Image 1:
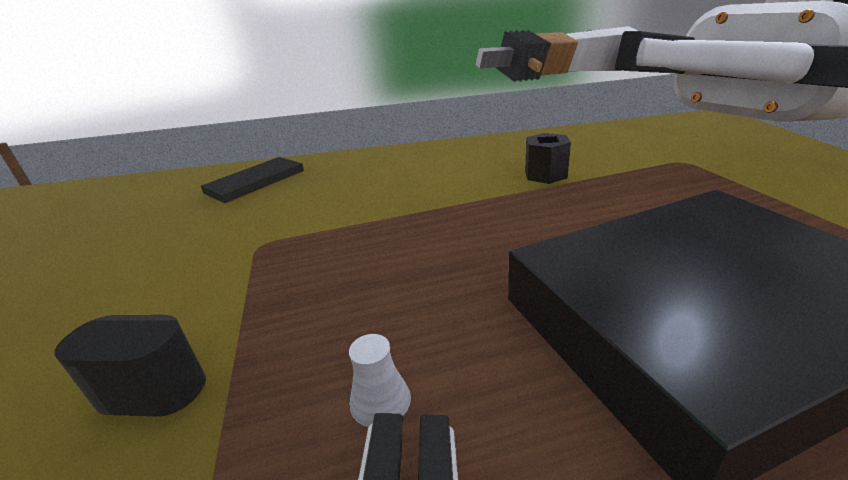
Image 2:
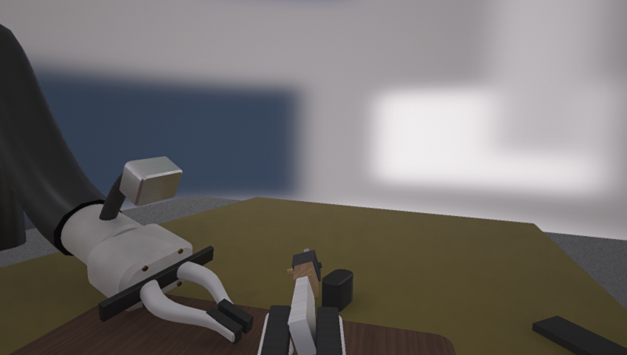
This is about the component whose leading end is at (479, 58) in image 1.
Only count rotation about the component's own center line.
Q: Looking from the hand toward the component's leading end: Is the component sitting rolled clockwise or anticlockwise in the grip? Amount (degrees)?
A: anticlockwise, 18 degrees
